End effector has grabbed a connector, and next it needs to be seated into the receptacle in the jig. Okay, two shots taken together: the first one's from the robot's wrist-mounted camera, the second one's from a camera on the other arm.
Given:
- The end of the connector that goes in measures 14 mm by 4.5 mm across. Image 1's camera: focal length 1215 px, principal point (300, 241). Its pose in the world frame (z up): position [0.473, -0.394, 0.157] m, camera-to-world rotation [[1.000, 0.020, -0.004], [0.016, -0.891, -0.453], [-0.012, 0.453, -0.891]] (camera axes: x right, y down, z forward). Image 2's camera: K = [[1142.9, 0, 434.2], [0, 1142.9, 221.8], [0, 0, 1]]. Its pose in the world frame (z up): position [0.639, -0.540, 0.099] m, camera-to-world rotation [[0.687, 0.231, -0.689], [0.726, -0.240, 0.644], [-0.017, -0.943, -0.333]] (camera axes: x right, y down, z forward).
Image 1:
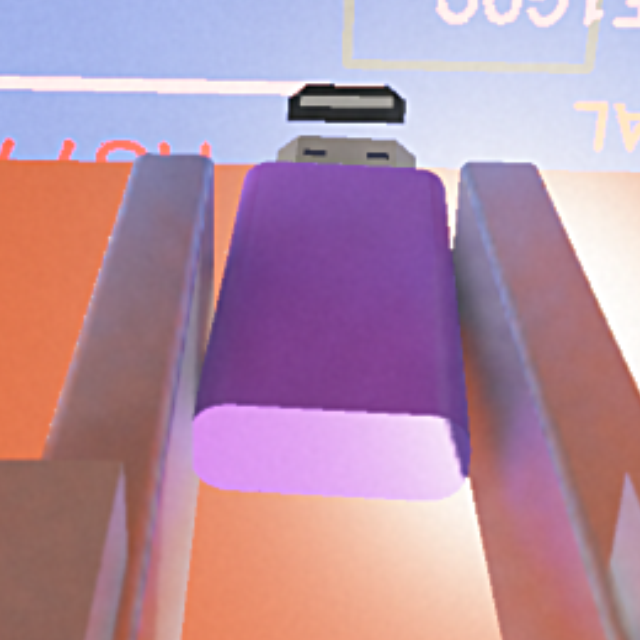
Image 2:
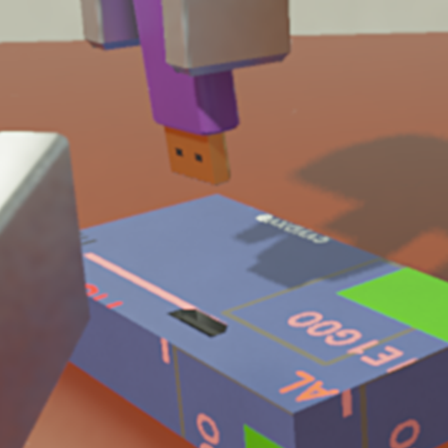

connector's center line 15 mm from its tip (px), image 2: (190, 89)
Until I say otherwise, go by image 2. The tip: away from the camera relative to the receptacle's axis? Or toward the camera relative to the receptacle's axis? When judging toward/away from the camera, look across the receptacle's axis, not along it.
away
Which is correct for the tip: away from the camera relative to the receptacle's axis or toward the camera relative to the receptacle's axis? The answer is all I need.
away
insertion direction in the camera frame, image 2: [0.02, 0.94, 0.33]
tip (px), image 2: (204, 176)
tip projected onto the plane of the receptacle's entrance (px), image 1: (341, 73)
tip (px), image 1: (346, 156)
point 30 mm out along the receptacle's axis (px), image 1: (353, 209)
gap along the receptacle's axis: 25.4 mm
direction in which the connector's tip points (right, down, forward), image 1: [0.06, -0.49, 0.87]
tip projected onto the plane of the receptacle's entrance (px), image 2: (216, 313)
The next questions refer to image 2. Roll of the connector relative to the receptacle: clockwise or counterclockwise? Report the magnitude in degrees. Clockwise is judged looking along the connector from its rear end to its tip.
clockwise, 1°
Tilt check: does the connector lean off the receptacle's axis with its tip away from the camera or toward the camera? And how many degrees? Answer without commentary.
toward, 1°
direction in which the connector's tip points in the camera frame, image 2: [0.08, 0.94, 0.33]
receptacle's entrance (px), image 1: (346, 103)
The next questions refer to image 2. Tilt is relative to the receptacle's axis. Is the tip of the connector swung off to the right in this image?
Yes.
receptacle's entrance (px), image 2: (199, 321)
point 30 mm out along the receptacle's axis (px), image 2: (184, 155)
